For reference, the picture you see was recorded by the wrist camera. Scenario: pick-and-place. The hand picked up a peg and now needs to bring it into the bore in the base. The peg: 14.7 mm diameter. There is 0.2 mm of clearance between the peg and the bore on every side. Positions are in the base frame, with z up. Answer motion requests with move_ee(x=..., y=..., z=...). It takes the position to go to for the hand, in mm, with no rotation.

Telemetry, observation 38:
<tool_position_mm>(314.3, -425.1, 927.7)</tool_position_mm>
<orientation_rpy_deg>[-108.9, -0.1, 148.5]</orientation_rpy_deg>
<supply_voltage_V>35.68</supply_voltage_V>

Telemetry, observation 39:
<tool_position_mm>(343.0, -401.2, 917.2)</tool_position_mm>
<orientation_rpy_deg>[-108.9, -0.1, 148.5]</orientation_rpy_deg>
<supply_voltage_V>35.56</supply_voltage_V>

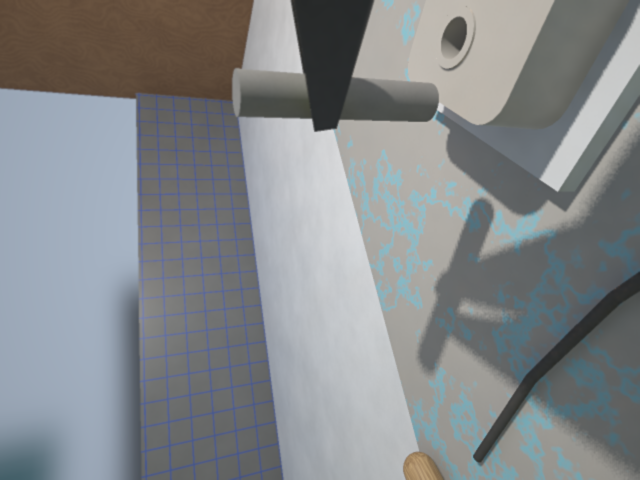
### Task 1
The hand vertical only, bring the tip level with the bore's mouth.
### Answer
move_ee(x=343.0, y=-401.2, z=906.6)
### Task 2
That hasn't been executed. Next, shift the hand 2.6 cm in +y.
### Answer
move_ee(x=343.0, y=-375.2, z=917.2)
